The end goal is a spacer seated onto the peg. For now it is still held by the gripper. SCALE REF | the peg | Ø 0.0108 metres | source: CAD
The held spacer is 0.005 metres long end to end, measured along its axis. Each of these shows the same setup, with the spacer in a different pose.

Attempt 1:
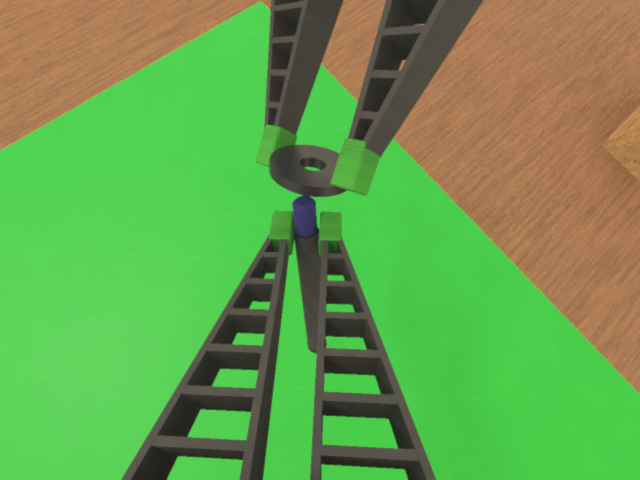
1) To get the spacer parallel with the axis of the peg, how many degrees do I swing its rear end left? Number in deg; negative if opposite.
11

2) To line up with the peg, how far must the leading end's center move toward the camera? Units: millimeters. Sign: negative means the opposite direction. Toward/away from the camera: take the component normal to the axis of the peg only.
2

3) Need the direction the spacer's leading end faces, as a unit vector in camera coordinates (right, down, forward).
[-0.15, 0.77, 0.62]

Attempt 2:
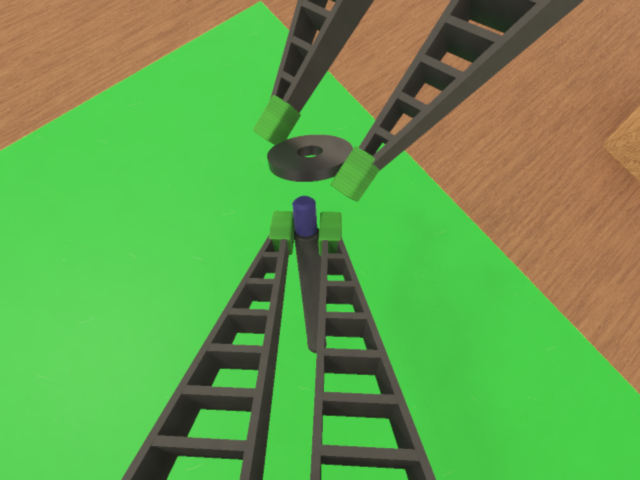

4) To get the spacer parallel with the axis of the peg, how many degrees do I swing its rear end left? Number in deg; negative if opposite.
-1

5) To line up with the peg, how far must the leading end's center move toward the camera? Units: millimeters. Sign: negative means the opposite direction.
6

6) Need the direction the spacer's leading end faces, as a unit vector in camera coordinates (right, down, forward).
[0.07, 0.79, 0.61]

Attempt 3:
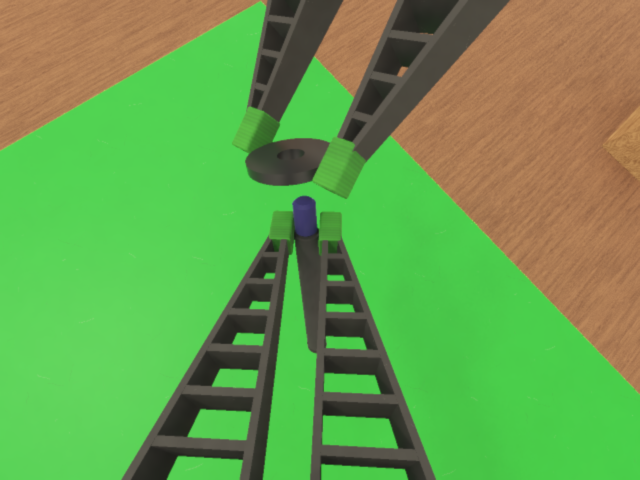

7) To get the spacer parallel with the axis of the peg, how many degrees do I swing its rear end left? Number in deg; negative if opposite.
-2

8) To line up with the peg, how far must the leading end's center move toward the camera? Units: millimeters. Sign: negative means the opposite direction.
-2

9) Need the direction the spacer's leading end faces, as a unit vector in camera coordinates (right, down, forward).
[0.10, 0.81, 0.57]
